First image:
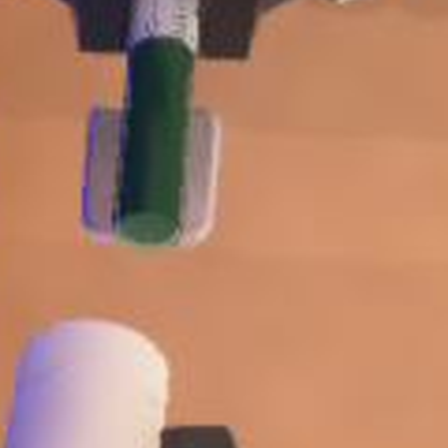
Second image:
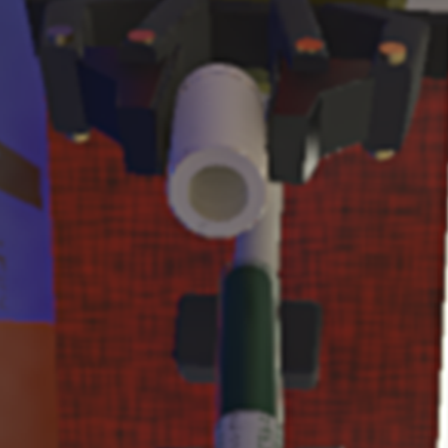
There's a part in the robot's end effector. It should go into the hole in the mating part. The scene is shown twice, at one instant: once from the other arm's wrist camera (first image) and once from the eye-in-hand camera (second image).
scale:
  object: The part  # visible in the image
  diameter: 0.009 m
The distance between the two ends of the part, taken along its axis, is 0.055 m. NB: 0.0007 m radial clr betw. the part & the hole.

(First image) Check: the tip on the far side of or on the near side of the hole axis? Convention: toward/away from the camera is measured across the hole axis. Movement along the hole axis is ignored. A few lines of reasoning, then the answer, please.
The first image: tip at (147, 233), hole at (93, 367)
The second image: tip at (247, 276), hole at (218, 194)
Let g be the gap along the axis, d the offset away from the first image's camera, and s the offset to the right in the first image
s ≈ 4.6 mm
In the first image it looks 17.1 mm out along the axis: 0.78 g - 0.63 d + 0.02 s = 17.1
In the second image it looks 11.6 mm out along the axis: 0.51 g - 0.86 d - 0.07 s = 11.6
Solving: g = 20.4 mm, d = -1.8 mm
=> Near side
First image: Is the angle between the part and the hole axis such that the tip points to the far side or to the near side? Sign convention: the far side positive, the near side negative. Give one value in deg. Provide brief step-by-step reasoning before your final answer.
Tip at (147, 233)
30 mm back along its center line: (162, 47)
If it were straight, that would be at (161, 82)
The difference has a component of 37.6 px to the near side
At about 6.64 px/mm, that's 37.6 / 6.64 = 5.7 mm
Its rear end leans asin(5.7 / 30) = 11° that way, so its tip points to the far side
=> 11
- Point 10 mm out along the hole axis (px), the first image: (101, 302)
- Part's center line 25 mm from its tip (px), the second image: (248, 415)
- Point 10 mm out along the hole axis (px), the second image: (217, 228)
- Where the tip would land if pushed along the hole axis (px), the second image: (246, 203)
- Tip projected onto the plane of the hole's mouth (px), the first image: (135, 361)
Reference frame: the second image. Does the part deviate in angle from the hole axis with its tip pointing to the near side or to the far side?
Near side
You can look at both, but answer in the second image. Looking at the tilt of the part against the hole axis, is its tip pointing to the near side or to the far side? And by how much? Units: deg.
Near side, 11 degrees
